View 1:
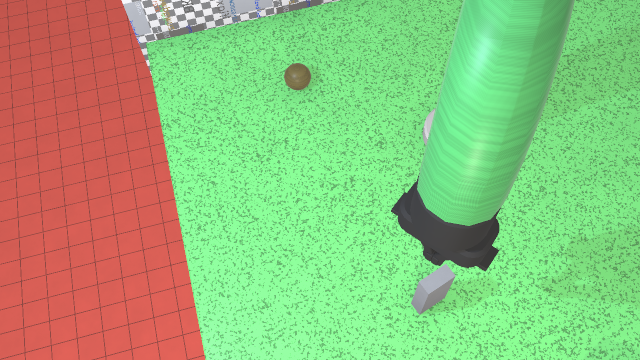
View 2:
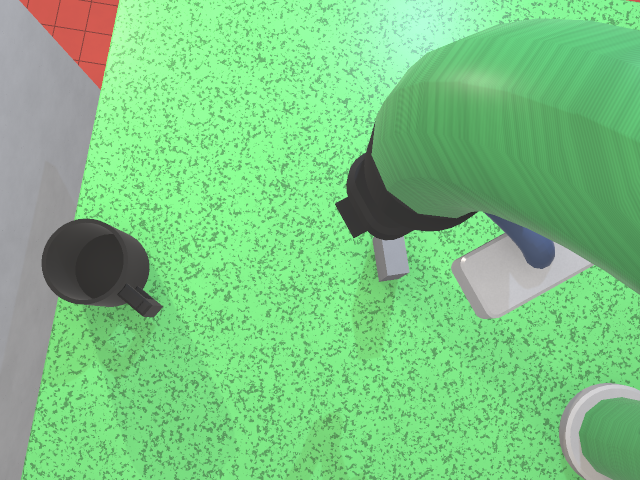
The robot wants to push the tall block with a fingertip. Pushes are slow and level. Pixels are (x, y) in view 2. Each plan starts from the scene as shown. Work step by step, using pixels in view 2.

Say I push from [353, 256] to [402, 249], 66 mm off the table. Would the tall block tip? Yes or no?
Center of mass: [389, 254]
The push is 66 mm up, and the edge of the base is 9 mm past the center of mass.
Tipping takes table friction over about 0.1, and most tables have more.
Answer: Yes

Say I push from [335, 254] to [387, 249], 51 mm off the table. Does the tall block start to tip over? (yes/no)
Center of mass: [389, 254]
The push is 51 mm up, and the edge of the base is 10 mm past the center of mass.
Tipping takes table friction over about 0.2, and most tables have more.
Answer: yes
